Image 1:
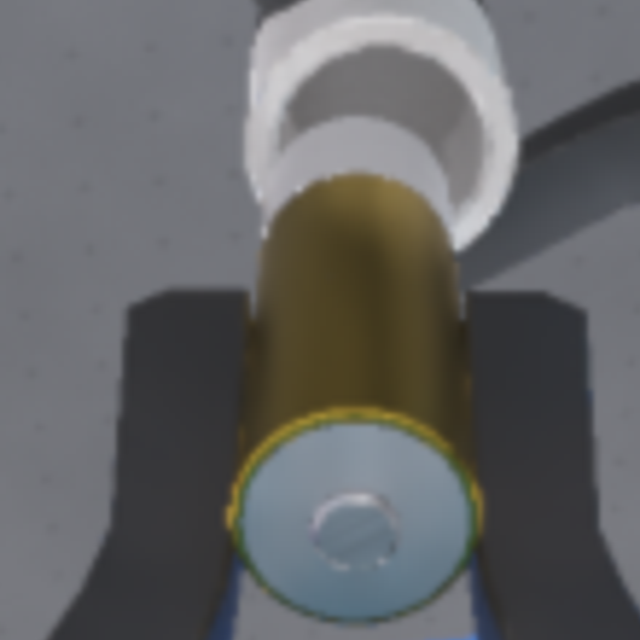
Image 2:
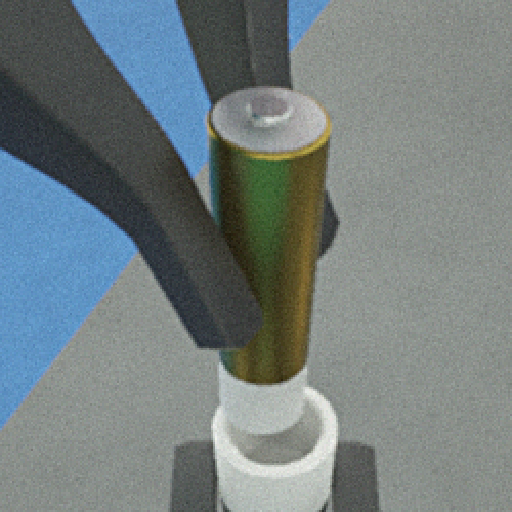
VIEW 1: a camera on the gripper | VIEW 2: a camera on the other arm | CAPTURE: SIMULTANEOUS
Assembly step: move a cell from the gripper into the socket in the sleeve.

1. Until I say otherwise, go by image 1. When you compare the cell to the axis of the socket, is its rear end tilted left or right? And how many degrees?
Left, 1 degree
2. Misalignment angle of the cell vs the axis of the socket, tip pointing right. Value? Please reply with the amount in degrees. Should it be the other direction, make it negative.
+1
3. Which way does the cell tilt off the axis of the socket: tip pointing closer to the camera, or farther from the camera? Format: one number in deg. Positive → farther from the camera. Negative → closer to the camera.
+1
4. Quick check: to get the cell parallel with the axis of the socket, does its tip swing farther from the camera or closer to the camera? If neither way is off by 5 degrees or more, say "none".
none
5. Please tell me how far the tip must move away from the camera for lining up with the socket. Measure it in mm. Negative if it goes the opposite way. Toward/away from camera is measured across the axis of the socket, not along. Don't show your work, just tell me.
-4
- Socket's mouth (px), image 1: (381, 150)
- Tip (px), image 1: (357, 202)
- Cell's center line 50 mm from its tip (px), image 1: (355, 524)
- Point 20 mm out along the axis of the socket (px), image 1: (390, 253)
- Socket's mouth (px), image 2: (275, 424)
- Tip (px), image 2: (262, 402)
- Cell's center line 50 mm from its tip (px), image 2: (269, 117)
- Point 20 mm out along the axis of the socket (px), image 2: (275, 342)
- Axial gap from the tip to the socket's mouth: 2 mm
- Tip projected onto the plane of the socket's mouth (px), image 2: (262, 408)
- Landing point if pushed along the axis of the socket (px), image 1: (357, 194)
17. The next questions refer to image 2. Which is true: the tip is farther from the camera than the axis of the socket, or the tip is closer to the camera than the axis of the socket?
Farther
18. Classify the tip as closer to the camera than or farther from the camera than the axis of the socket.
Farther
